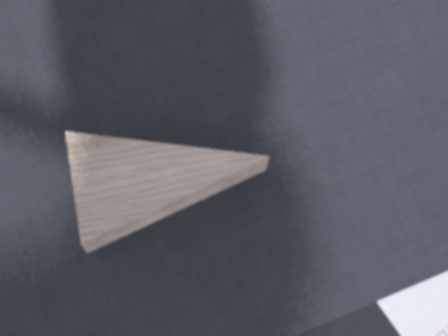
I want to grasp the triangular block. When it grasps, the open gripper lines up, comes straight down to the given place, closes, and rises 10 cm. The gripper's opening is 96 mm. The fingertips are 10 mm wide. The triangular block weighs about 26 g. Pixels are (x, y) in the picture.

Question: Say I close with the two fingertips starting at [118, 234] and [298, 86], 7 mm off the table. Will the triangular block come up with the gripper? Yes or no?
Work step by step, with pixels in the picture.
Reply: Way in: a finger hits the triangular block at [115, 228].
Answer: No
